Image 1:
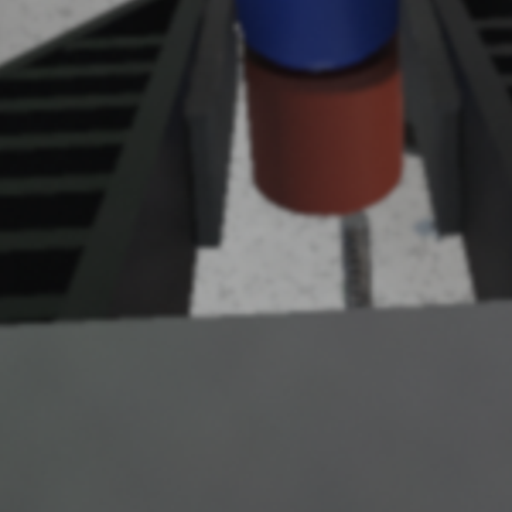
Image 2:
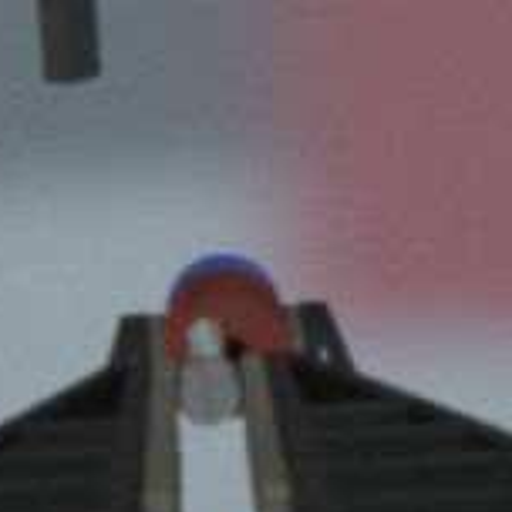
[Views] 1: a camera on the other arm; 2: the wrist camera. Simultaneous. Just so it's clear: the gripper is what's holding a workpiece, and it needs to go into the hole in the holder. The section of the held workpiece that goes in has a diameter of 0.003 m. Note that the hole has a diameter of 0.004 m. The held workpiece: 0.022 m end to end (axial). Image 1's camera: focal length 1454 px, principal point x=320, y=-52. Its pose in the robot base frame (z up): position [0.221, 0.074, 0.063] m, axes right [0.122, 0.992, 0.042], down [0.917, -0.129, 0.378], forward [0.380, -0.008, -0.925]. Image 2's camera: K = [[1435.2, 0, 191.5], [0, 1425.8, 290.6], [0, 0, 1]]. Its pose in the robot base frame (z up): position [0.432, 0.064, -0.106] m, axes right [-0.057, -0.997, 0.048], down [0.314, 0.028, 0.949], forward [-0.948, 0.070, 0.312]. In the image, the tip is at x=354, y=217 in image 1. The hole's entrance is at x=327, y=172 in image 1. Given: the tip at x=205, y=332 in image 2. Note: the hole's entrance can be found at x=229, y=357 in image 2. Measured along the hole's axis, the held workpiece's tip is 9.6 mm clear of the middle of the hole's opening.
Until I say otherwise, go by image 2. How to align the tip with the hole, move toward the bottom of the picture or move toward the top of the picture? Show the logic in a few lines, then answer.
Tip at x=205, y=332, hole at x=229, y=357
Gap along the axis ≈ 9.6 mm
Pushed straight in, it lands at x=204, y=309
Its miss has a component of 47.7 px toward the top of the picture
Scale that way ≈ 9.14 px/mm
Offset = 47.7 / 9.14 = 5.2 mm
So: down

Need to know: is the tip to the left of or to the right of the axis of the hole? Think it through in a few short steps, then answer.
Tip at x=205, y=332, hole at x=229, y=357
Gap along the axis ≈ 9.6 mm
Pushed straight in, it lands at x=204, y=309
Its miss has a component of 25.5 px to the left
Scale that way ≈ 9.49 px/mm
Offset = 25.5 / 9.49 = 2.7 mm
So: left

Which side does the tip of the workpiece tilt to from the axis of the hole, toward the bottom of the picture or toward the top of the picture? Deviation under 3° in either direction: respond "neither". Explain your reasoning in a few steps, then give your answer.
Tip at x=205, y=332
20 mm back along its center line: x=209, y=389
If it were straight, that would be at x=209, y=389
The difference has a component of 0.0 px toward the top of the picture
At about 11.26 px/mm, that's 0.0 / 11.26 = 0.0 mm
Its rear end leans asin(0.0 / 20) = 0° that way
So: neither

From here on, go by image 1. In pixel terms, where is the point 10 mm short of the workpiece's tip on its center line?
x=358, y=297

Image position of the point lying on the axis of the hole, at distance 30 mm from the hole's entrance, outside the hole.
x=341, y=414

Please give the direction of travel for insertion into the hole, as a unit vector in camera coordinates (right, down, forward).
[-0.05, -0.88, -0.47]

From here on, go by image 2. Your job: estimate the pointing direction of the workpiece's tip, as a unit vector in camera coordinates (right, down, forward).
[-0.01, -0.22, 0.98]

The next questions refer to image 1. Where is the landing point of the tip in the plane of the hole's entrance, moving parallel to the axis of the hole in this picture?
x=350, y=136

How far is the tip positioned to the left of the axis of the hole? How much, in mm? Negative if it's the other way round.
-2.3

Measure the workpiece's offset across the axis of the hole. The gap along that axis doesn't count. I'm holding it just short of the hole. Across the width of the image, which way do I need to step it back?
To the left.

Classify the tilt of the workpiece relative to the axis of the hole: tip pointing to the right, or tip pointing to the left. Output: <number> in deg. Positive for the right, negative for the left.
0
